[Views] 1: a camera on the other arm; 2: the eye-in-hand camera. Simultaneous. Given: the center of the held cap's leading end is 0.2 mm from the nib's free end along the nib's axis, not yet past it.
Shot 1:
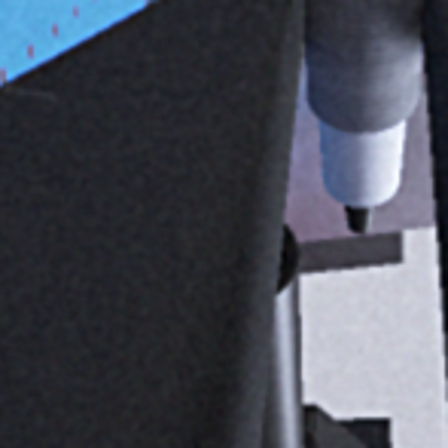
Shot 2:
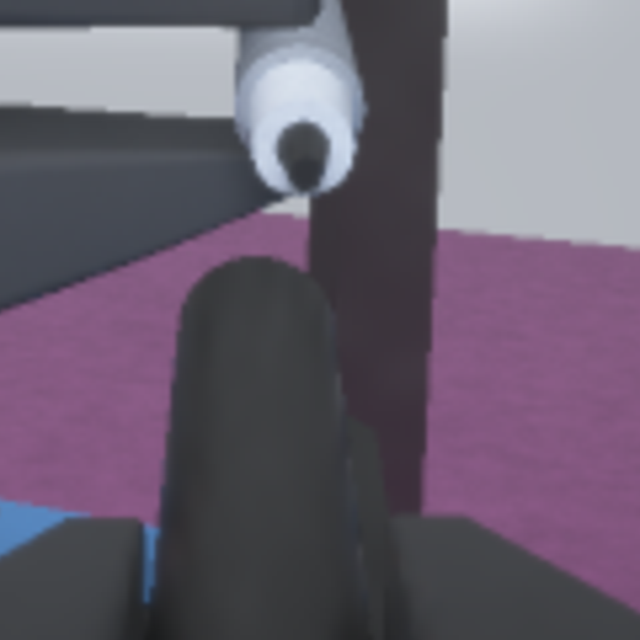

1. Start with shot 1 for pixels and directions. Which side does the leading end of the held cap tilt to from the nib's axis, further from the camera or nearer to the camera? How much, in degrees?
0°
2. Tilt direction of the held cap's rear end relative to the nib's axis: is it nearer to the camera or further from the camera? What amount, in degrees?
0°
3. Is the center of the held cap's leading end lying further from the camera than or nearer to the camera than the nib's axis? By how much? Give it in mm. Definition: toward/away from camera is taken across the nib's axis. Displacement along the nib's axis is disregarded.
2.2 mm nearer
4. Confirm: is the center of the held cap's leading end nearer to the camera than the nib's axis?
yes
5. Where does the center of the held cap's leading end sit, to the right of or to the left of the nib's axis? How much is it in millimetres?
9.9 mm left
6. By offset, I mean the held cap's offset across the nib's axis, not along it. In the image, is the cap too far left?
Yes
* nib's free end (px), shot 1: (359, 224)
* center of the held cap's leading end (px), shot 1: (241, 254)
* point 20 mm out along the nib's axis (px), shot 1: (356, 372)
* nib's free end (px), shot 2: (306, 175)
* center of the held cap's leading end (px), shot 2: (255, 327)
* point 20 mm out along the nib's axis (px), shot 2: (318, 297)
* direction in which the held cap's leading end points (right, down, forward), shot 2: [0.02, -0.38, 0.93]
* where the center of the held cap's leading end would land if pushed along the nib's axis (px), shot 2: (255, 326)
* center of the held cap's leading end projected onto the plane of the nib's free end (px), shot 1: (241, 253)
